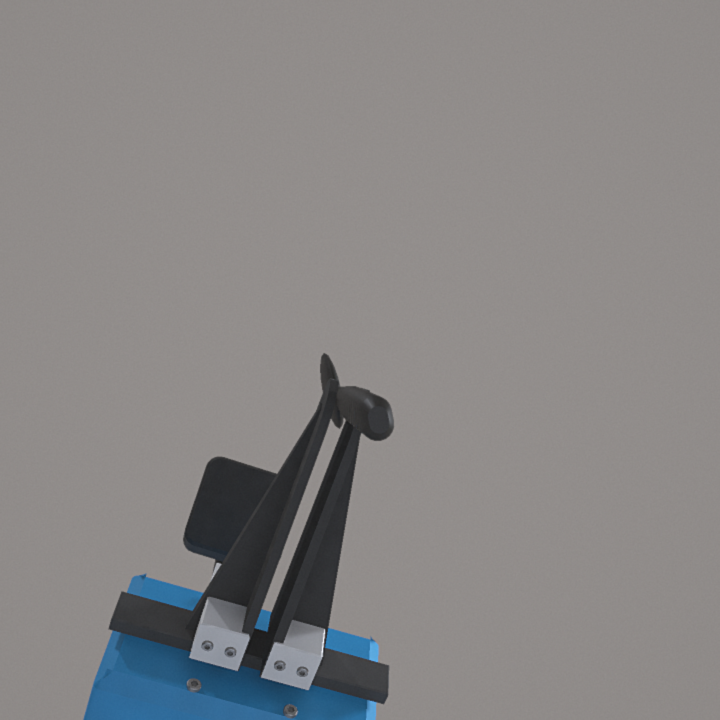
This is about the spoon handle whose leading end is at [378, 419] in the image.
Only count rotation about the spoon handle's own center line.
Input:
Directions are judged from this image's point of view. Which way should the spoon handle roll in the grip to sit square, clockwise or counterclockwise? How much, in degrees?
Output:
28 degrees clockwise

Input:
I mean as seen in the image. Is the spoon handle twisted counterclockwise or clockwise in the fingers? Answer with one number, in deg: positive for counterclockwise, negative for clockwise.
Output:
28

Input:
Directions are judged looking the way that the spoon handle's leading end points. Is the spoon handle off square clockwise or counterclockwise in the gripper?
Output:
Clockwise
